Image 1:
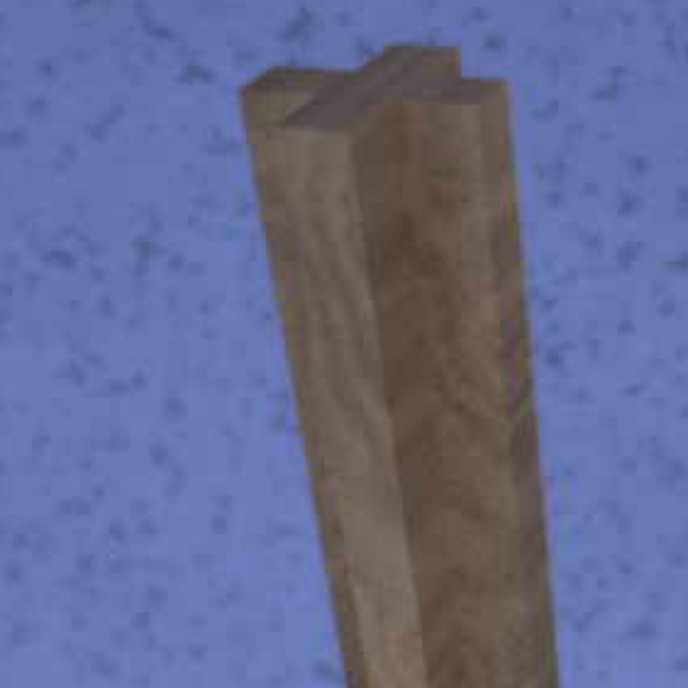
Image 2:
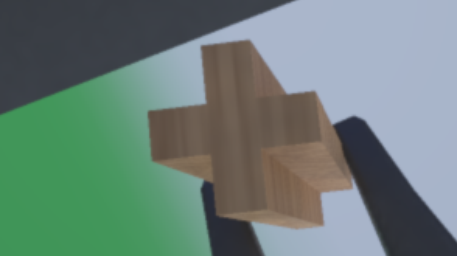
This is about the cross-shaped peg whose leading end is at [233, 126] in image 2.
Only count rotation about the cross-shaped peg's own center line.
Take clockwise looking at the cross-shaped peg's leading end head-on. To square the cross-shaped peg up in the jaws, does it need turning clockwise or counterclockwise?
Counterclockwise
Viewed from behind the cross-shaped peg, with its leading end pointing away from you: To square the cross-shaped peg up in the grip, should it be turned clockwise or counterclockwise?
Clockwise
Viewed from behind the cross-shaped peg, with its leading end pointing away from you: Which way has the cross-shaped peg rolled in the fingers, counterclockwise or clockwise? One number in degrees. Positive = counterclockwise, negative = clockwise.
17
